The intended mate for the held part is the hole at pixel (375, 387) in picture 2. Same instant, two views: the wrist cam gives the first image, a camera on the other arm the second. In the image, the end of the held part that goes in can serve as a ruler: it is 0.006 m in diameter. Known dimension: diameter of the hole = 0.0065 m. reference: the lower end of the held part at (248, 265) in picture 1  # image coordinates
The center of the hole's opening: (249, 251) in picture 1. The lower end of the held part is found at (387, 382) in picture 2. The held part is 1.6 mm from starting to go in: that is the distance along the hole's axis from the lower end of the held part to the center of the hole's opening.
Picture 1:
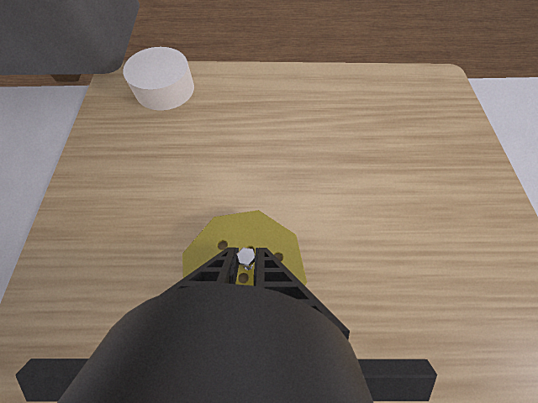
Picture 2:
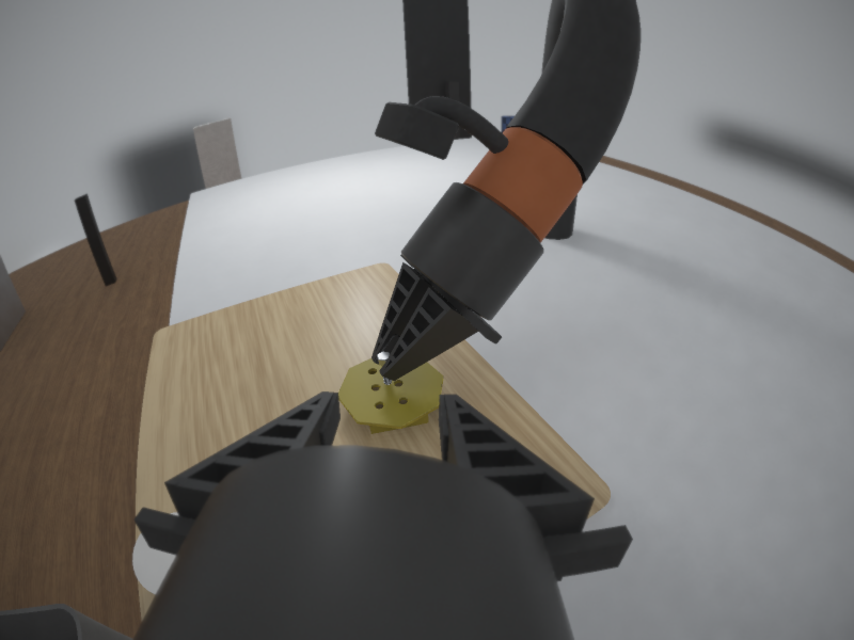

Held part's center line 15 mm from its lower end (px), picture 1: (246, 260)
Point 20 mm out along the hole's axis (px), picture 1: (248, 242)
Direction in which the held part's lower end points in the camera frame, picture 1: [-0.03, 0.42, 0.91]
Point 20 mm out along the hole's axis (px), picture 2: (372, 367)
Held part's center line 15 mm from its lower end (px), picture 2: (385, 367)
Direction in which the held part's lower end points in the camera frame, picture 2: [0.04, 0.82, 0.57]
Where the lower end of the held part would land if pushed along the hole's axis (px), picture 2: (388, 383)
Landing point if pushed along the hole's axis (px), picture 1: (248, 265)
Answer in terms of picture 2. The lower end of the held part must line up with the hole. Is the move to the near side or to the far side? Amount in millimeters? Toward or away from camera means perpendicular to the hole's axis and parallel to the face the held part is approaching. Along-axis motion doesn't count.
2 mm to the near side
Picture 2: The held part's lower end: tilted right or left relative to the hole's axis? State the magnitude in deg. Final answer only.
0 degrees
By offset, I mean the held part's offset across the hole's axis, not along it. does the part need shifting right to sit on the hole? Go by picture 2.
no
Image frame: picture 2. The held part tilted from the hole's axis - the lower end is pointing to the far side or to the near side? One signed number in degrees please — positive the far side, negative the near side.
0
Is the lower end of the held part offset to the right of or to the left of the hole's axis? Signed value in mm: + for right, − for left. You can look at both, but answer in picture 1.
-1
